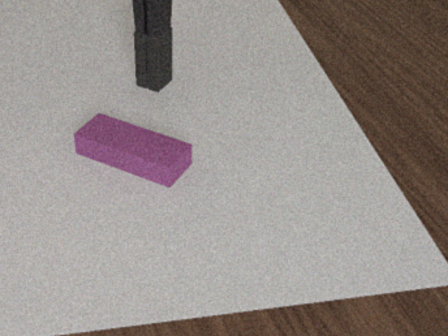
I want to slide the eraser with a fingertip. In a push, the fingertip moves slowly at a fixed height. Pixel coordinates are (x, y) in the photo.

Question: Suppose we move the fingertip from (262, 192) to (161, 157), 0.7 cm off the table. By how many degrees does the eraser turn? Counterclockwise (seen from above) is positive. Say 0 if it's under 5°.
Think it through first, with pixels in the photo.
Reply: In the photo, it goes mostly left.
The center of mass is at (133, 149).
The push's line passes through the center of mass.
Pushing left, through the center of mass, slides it with almost no turn.
Answer: 0
